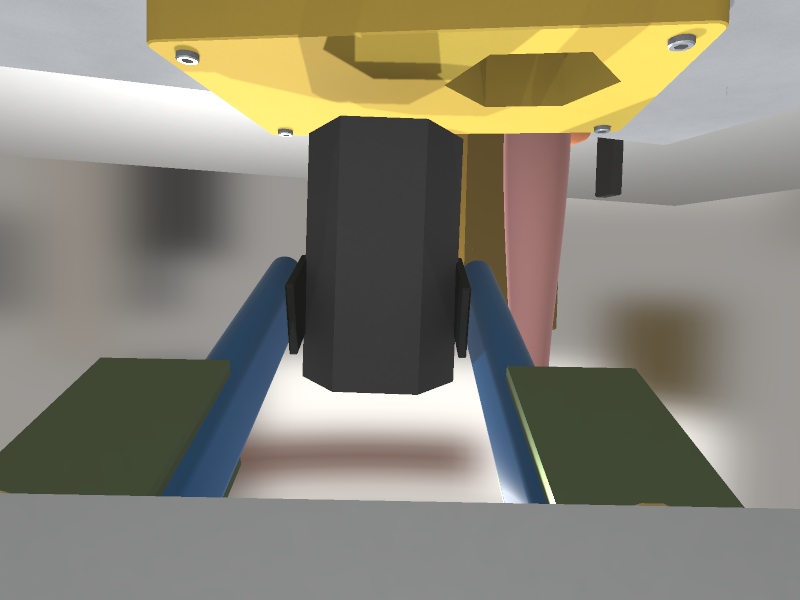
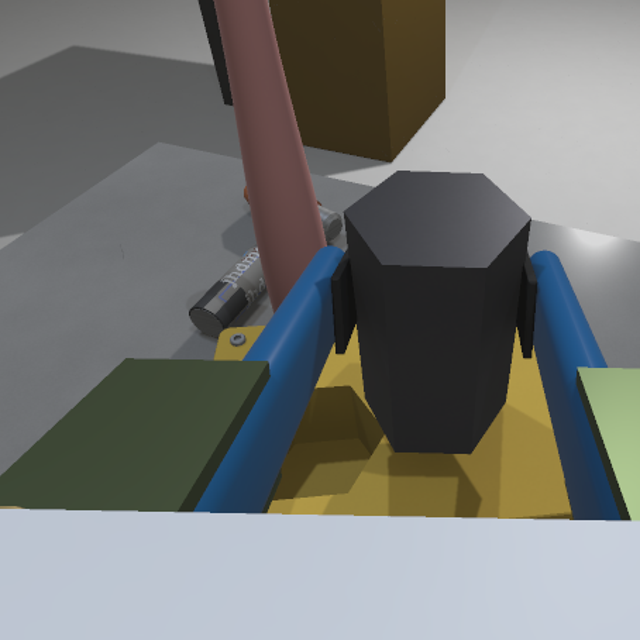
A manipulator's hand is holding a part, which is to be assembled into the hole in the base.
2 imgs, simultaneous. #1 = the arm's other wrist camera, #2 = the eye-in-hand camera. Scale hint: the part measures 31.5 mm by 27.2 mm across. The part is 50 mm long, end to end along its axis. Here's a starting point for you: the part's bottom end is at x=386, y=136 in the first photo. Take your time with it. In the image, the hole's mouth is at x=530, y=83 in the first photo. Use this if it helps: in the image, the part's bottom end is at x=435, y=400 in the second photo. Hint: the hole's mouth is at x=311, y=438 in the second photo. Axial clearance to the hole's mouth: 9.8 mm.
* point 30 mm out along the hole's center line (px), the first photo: x=525, y=237
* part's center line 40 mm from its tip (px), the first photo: x=379, y=331
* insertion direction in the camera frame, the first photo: [0.02, -1.00, -0.05]
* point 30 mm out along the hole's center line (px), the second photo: x=289, y=349
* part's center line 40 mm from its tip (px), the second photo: x=437, y=260
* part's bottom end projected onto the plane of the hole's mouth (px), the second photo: x=435, y=426
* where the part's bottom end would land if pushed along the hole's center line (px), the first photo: x=387, y=87
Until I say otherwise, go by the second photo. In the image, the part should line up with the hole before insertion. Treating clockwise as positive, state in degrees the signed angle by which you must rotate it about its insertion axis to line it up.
-7°
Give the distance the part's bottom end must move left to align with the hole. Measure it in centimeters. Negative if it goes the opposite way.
2.84
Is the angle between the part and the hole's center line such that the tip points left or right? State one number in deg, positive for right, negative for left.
-1
